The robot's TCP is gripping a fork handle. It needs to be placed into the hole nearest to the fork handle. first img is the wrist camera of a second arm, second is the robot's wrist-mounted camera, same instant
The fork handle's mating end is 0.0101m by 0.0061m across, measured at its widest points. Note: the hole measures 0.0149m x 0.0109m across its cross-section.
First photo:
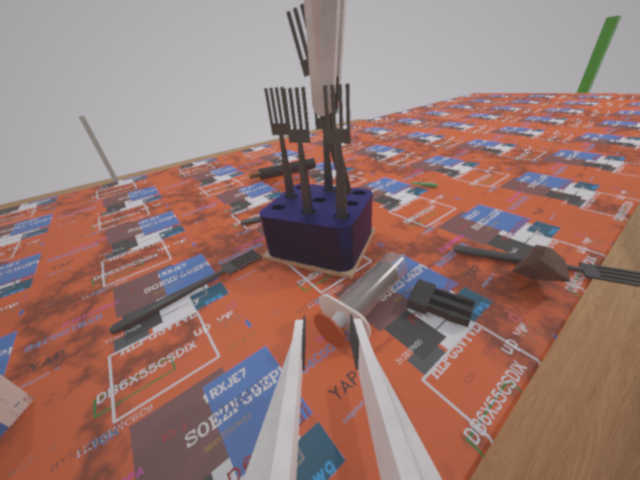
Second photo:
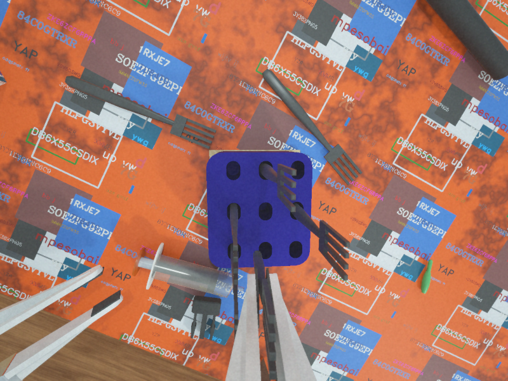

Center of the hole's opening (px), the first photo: (351, 203)
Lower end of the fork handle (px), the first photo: (347, 194)
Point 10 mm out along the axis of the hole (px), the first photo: (350, 193)
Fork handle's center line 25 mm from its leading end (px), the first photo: (340, 168)
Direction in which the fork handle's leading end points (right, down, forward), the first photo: [0.29, 0.82, 0.50]
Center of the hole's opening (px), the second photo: (265, 250)
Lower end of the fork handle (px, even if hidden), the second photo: (257, 255)
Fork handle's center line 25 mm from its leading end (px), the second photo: (258, 263)
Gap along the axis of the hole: 12.2 mm
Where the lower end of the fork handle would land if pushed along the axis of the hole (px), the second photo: (255, 250)
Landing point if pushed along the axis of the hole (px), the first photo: (347, 206)
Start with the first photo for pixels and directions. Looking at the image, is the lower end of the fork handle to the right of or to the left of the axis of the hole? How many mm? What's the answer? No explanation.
3.3 mm left
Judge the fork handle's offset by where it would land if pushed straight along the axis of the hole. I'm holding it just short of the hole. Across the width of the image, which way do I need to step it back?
To the right.
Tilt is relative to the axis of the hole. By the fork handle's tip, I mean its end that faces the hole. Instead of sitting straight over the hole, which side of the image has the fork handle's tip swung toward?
Right
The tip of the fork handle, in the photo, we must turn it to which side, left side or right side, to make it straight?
left
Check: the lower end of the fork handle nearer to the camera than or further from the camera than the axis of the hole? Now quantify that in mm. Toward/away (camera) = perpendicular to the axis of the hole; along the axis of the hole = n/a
7.2 mm nearer
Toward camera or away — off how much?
7.2 mm toward the camera.
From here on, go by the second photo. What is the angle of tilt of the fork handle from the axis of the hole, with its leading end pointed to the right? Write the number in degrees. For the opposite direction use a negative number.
0
